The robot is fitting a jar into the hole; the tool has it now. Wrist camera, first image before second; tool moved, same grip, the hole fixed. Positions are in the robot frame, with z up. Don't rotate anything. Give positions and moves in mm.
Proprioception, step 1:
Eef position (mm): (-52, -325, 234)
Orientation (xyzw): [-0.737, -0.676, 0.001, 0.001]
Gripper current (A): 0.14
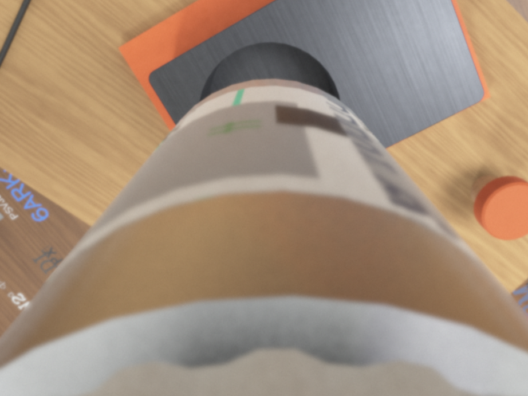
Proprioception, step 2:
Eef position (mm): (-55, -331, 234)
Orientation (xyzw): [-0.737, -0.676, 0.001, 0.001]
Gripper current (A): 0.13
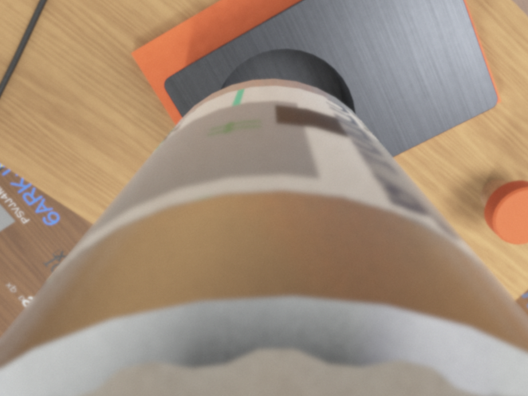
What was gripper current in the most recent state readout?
0.13 A
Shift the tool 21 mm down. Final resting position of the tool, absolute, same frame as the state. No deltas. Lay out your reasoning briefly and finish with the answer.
Now at (-55, -331, 234)
Move by (0, 0, -21)
x: -55 + 0 = -55
y: -331 + 0 = -331
z: 234 - 21 = 213
Answer: (-55, -331, 213)
